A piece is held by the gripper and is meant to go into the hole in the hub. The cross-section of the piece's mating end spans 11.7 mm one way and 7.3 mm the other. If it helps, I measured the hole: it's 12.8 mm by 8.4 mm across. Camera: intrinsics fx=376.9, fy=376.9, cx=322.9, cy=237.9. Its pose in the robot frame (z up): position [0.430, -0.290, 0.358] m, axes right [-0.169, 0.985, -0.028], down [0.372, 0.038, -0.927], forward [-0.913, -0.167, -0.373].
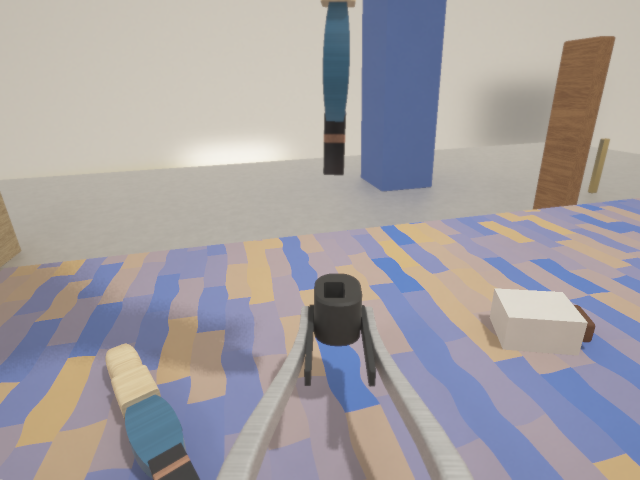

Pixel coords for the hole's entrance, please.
[334, 289]
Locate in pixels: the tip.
[333, 171]
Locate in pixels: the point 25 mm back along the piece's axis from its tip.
[335, 97]
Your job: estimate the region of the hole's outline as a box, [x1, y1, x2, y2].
[323, 282, 345, 298]
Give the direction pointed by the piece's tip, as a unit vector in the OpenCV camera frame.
[-0.01, 0.91, 0.42]
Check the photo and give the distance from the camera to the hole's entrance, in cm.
15.4 cm
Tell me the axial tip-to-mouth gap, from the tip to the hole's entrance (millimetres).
47.9
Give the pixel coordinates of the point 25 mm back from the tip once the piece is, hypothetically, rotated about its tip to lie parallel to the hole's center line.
[335, 97]
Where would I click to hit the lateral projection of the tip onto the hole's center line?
[336, 172]
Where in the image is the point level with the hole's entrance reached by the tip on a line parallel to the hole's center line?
[331, 287]
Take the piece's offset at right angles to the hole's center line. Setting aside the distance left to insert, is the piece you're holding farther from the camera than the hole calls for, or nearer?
Farther
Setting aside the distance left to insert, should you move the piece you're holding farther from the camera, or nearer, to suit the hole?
Nearer
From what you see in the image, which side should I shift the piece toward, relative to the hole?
The right
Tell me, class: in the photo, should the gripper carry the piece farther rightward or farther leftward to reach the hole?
It should carry it farther rightward.
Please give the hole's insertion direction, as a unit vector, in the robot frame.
[0.00, -0.03, -1.00]
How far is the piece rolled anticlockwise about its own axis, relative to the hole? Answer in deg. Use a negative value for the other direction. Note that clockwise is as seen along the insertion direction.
-2
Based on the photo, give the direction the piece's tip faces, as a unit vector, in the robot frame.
[-0.05, -0.05, -1.00]
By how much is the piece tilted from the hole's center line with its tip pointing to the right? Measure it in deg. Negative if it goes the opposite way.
-1
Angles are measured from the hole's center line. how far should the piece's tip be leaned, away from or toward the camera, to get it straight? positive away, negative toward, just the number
-3°
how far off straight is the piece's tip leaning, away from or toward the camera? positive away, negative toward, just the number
+3°
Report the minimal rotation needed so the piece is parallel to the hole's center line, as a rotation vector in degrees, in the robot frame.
[1, -3, 0]
